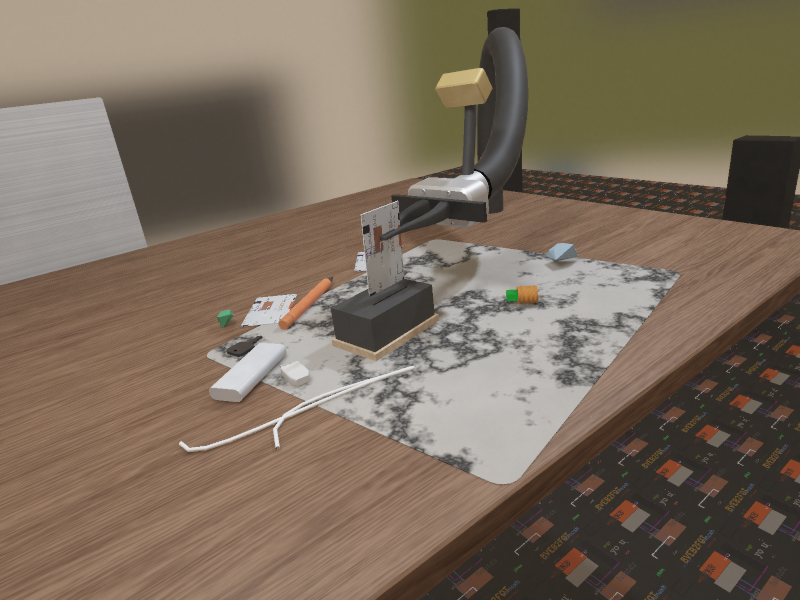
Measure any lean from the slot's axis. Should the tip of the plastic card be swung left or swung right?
It should be swung right.
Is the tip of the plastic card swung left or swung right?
It's swung left.
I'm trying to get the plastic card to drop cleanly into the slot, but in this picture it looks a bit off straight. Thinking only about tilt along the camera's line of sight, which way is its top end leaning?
Toward the camera
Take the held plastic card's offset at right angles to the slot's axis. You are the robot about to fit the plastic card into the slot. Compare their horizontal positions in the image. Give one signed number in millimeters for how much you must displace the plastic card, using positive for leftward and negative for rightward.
-2.9 mm
